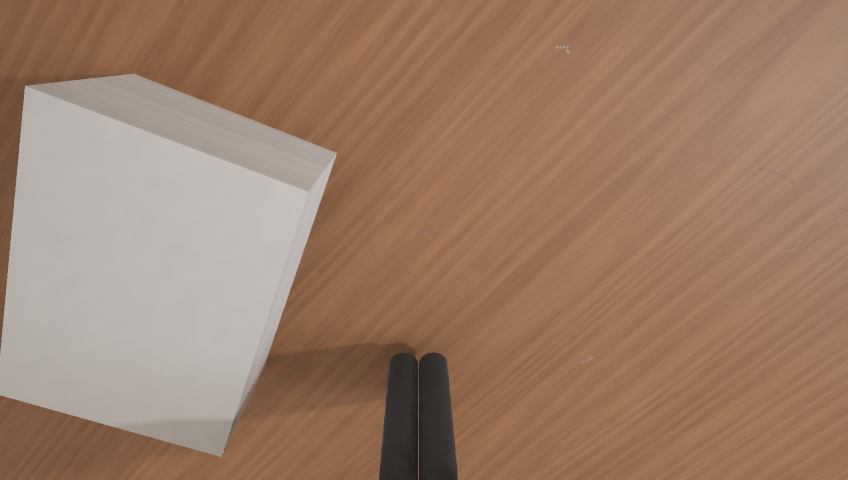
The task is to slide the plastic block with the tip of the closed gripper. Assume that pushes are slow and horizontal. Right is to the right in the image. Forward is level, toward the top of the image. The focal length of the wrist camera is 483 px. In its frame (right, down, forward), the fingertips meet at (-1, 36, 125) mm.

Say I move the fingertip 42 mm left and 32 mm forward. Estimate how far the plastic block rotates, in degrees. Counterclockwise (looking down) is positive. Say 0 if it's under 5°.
0

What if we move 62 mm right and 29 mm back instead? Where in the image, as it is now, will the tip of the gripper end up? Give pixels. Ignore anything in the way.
(638, 460)
